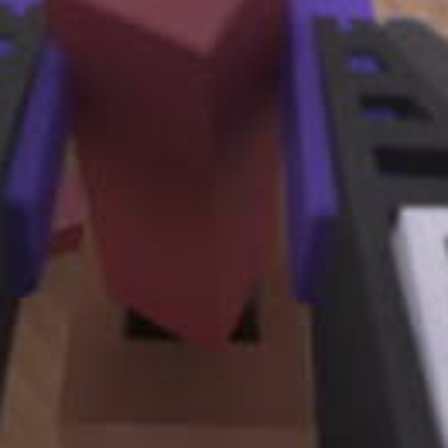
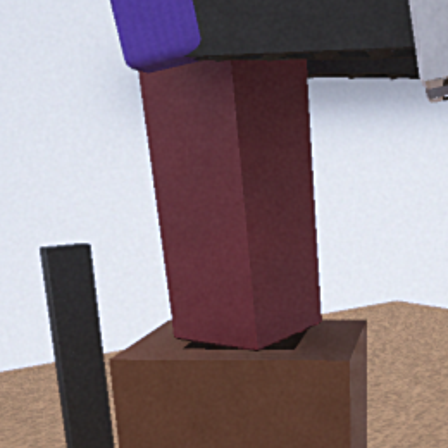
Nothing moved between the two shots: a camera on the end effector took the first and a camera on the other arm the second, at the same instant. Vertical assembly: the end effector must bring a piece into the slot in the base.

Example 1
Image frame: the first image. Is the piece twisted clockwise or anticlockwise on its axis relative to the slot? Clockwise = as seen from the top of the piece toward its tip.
Clockwise
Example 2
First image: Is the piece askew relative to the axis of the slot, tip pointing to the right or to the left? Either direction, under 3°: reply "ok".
Right
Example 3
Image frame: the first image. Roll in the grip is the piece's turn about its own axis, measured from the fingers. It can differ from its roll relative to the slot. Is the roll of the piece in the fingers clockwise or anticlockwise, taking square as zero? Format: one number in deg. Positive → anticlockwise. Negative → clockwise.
-27
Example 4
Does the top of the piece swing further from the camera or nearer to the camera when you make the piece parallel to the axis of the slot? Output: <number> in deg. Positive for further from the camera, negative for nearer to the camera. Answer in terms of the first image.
-1
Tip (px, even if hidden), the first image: [193, 266]
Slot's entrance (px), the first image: [194, 269]
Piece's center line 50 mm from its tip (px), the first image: [178, 44]
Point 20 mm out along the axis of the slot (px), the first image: [201, 200]
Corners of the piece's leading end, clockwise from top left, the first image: [173, 189], [272, 240], [217, 356], [111, 294]
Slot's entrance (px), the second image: [249, 337]
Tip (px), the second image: [249, 331]
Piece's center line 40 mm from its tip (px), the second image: [223, 64]
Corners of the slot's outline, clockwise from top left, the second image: [181, 349], [209, 326], [310, 326], [294, 349]
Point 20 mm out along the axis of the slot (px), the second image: [242, 211]
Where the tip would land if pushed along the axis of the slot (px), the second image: [249, 337]
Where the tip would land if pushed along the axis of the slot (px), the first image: [193, 269]
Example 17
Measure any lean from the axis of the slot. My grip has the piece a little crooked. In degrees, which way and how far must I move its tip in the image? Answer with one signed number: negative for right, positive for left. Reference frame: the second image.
2°
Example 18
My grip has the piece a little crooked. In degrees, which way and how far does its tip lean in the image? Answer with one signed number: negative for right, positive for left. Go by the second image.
-2°
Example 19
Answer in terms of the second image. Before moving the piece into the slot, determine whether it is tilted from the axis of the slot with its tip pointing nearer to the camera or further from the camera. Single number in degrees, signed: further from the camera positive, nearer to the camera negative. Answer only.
+4
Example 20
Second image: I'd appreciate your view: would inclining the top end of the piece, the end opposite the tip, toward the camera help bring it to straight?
No
